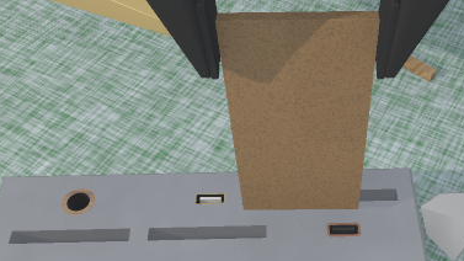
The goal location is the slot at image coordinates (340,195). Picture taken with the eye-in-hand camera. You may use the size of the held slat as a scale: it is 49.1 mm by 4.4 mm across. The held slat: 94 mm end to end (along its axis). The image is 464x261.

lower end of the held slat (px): (300, 205)
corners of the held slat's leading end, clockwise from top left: (244, 202), (357, 201), (358, 209), (243, 210)
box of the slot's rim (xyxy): [284, 188, 398, 202]
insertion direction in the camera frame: [0.00, 0.59, 0.81]
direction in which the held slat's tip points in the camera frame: [0.02, 0.62, 0.79]
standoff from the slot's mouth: 0.008 m
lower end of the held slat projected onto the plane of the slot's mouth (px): (300, 215)
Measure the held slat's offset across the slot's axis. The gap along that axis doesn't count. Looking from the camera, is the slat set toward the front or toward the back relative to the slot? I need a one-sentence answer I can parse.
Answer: It is set toward the front.
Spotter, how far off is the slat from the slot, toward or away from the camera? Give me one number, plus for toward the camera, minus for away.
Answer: +12 mm
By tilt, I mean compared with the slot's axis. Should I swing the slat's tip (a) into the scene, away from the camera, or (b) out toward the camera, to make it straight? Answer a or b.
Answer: a
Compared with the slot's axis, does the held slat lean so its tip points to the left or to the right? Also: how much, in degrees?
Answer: 1° right
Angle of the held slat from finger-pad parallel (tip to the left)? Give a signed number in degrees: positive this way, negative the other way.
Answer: -1
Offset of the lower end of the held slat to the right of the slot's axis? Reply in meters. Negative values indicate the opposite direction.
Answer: -0.017
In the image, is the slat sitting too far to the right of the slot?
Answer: No
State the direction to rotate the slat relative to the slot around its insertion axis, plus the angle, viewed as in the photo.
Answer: counterclockwise, 2°
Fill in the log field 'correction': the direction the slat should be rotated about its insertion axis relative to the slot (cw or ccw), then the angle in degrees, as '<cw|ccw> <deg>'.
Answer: ccw 2
